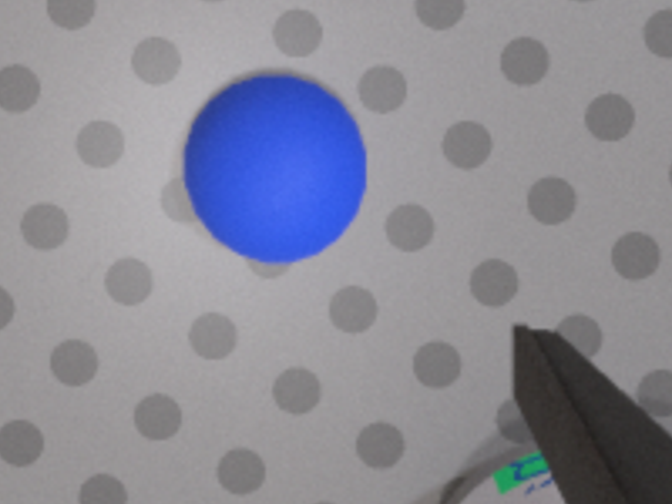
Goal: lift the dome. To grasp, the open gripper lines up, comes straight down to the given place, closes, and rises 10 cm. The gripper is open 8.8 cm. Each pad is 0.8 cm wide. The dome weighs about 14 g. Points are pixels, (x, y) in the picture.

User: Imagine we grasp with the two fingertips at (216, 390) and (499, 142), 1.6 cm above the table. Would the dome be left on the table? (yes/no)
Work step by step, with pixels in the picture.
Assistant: Way in: clear.
Between the pads: nothing. They close 0.6 cm to the side of it.
Answer: yes
